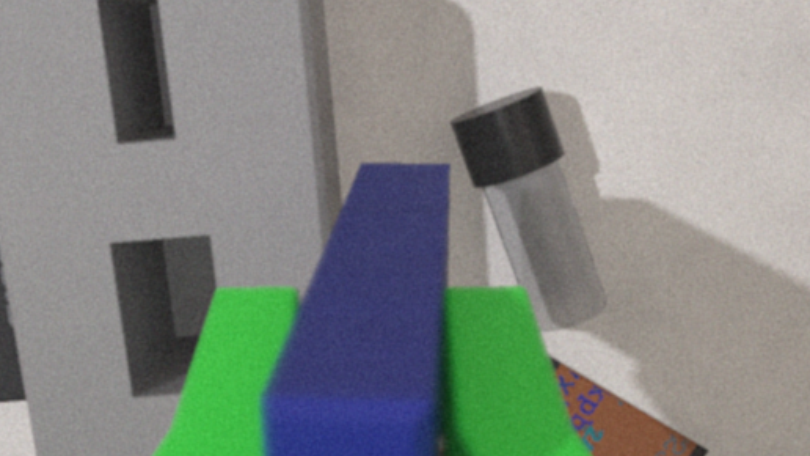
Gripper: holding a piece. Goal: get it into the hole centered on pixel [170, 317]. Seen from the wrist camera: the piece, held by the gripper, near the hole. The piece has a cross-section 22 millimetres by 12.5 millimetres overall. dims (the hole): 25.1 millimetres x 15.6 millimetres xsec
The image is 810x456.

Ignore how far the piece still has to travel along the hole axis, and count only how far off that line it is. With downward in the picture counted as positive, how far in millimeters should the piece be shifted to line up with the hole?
+15 mm
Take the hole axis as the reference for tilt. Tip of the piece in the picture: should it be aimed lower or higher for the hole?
lower
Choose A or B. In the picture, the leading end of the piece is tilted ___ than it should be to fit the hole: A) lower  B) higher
B
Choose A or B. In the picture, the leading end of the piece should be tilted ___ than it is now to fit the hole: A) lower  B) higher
A
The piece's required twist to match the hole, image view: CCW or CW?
CCW
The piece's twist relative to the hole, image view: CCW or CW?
CW
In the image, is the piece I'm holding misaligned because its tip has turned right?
Yes
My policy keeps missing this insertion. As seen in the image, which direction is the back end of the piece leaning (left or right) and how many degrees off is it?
Left, 4 degrees
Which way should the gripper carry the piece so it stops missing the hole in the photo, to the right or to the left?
It should carry it to the left.
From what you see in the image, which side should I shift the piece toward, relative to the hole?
The left
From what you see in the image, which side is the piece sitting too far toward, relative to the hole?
The right
